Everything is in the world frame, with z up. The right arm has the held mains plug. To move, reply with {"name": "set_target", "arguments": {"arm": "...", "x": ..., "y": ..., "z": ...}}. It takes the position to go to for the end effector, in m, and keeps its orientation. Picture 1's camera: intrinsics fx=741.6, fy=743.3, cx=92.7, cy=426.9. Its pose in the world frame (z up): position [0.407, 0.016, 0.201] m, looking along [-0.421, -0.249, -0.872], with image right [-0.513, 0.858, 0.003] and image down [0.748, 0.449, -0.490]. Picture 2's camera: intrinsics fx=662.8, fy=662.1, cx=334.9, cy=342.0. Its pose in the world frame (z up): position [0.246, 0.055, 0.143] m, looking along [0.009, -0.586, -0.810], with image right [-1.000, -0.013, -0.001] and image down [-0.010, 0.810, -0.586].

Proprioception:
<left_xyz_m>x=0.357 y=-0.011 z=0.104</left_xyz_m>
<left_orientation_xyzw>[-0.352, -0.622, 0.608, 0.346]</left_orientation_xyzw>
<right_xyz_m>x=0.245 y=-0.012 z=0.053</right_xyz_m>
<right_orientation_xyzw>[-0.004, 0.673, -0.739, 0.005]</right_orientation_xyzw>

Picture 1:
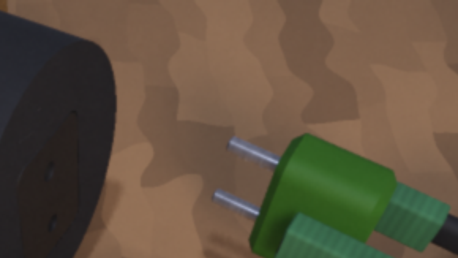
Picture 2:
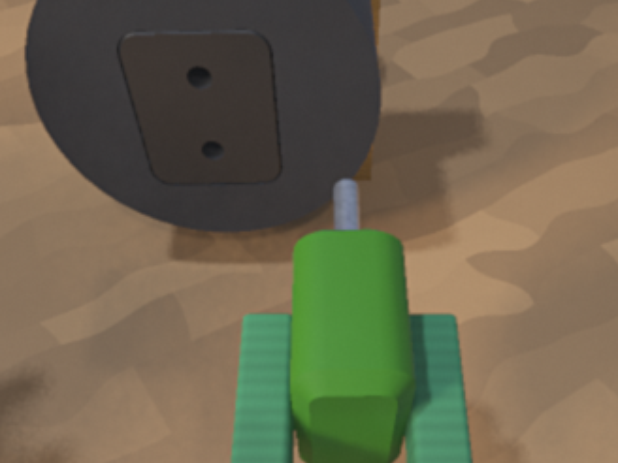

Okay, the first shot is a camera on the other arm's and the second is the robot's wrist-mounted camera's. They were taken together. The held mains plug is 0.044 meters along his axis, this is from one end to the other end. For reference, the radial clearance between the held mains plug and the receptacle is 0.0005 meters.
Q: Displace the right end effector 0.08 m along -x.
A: {"name": "set_target", "arguments": {"arm": "right", "x": 0.165, "y": -0.012, "z": 0.053}}
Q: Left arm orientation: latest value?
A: [-0.352, -0.622, 0.608, 0.346]
